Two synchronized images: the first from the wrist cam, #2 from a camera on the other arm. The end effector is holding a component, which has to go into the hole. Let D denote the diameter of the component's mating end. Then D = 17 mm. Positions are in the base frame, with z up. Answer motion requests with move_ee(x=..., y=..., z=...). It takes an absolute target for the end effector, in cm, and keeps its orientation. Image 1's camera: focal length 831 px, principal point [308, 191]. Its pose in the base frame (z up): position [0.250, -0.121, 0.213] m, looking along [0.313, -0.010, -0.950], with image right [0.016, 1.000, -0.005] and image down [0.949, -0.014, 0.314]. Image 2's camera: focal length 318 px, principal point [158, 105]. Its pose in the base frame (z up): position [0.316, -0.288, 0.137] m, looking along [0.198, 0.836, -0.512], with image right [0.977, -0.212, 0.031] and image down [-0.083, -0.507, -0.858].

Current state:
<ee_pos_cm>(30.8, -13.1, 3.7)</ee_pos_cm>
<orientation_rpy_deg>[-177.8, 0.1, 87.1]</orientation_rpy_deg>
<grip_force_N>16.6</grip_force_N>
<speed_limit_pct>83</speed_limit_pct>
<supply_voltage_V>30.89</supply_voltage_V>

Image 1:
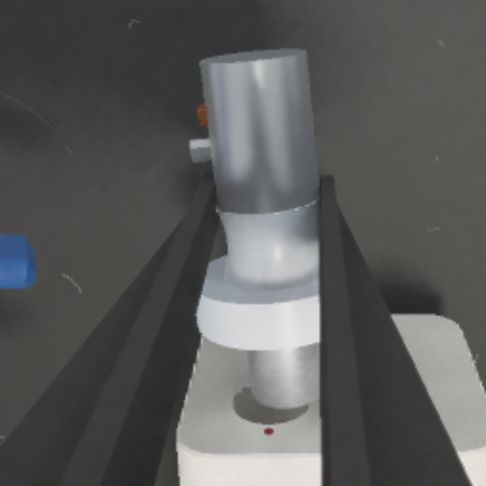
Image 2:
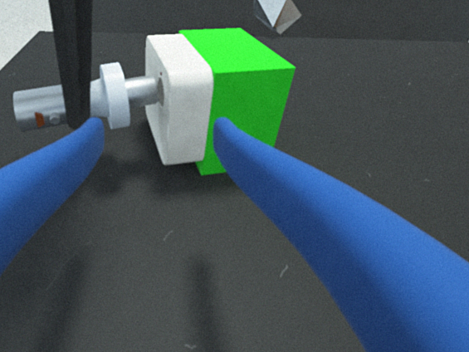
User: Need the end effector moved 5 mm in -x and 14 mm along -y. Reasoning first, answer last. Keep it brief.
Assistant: Now at (30.8, -13.1, 3.7)
Move by (-0.5, -1.4, 0.0)
x: 30.8 - 0.5 = 30.3
y: -13.1 - 1.4 = -14.5
z: 3.7 + 0.0 = 3.7
Answer: move_ee(x=30.3, y=-14.5, z=3.7)
